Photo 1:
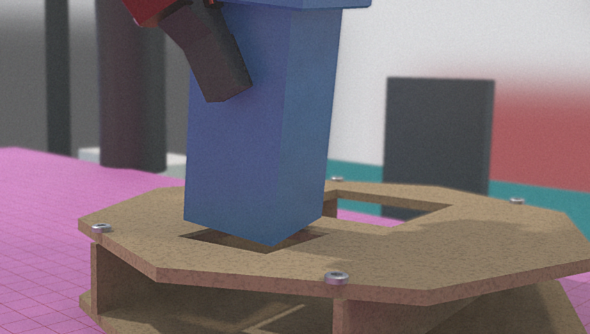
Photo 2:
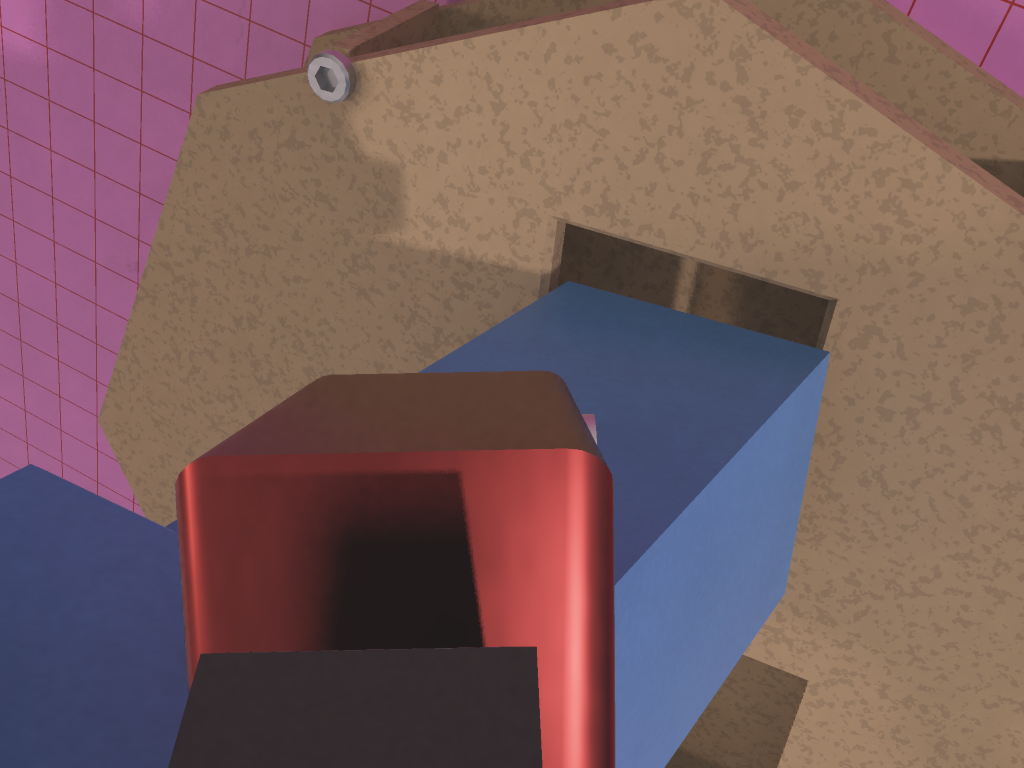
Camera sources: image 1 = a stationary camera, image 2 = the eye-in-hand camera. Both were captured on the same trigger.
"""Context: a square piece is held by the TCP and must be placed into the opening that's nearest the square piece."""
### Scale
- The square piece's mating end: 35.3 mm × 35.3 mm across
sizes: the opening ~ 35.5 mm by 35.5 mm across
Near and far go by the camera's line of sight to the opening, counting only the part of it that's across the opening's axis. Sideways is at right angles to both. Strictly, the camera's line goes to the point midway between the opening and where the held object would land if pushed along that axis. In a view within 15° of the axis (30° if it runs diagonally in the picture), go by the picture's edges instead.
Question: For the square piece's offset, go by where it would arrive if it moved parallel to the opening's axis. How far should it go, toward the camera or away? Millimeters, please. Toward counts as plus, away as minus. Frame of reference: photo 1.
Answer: +6.7 mm

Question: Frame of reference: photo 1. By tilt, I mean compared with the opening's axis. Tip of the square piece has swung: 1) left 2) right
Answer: 1

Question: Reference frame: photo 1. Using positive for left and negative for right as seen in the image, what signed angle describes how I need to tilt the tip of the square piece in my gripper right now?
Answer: -3°

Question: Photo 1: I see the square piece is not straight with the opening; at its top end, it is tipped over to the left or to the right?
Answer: It is tipped to the right.

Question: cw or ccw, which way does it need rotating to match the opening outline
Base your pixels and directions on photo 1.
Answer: cw

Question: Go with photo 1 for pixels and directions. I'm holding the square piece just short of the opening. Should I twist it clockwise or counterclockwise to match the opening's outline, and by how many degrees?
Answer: Clockwise, 6 degrees.

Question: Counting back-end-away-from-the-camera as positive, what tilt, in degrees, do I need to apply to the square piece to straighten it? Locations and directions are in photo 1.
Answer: 9 degrees
